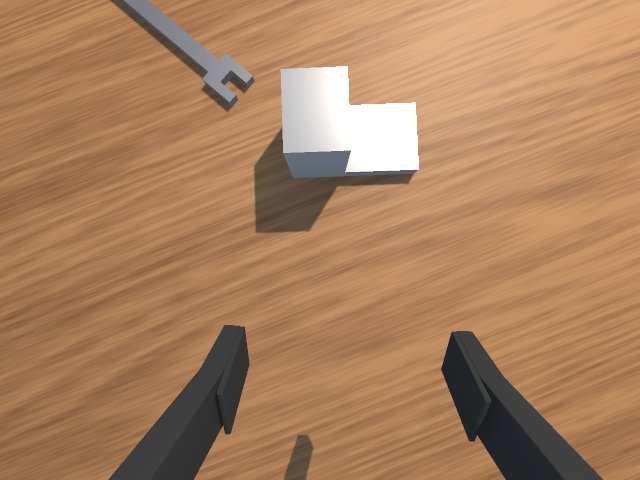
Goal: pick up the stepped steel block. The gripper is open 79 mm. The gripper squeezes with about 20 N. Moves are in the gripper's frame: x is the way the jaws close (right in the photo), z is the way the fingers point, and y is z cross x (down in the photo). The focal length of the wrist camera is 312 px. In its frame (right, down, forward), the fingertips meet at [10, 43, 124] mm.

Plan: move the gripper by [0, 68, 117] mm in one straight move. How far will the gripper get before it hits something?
All the way

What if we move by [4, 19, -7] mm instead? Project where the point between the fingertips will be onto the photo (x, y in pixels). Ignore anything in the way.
[354, 394]
